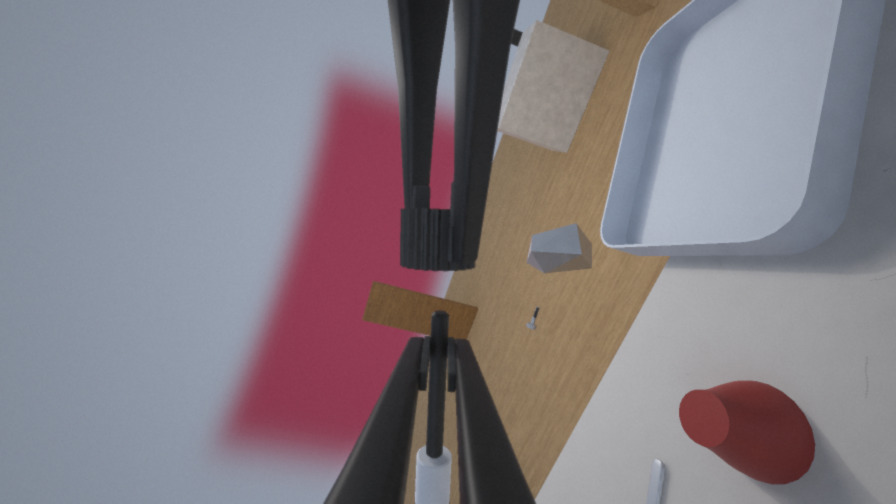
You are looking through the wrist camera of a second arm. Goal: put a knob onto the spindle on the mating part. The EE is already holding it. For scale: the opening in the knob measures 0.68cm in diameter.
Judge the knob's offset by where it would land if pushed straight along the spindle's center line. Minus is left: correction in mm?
2 mm
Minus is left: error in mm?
-2 mm
